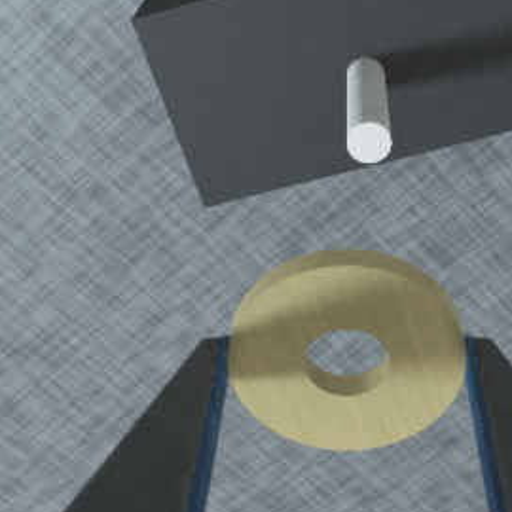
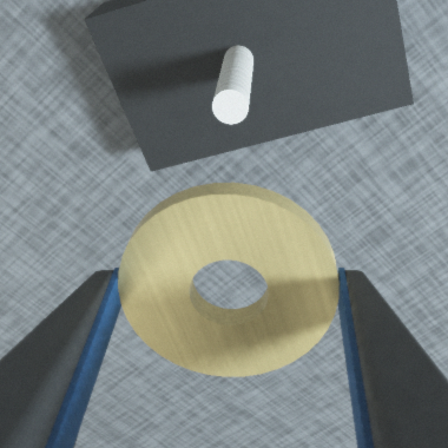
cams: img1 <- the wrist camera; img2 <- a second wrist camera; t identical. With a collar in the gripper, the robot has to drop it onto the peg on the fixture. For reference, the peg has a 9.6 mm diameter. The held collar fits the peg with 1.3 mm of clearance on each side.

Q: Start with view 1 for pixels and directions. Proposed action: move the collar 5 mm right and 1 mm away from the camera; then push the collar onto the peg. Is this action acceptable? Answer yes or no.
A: No. Swing the collar's rear end 3° towards the camera, pivoting on its leading end. Then make that move, and guide it straight on.
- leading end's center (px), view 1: (347, 343)
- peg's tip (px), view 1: (369, 143)
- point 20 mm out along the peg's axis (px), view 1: (371, 185)
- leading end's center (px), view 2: (230, 278)
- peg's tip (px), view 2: (230, 107)
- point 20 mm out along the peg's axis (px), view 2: (224, 137)
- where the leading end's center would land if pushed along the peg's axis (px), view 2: (248, 110)
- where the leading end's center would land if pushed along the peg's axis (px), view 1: (347, 138)
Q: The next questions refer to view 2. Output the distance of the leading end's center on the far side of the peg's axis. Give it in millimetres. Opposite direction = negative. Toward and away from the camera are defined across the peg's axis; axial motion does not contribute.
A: 0
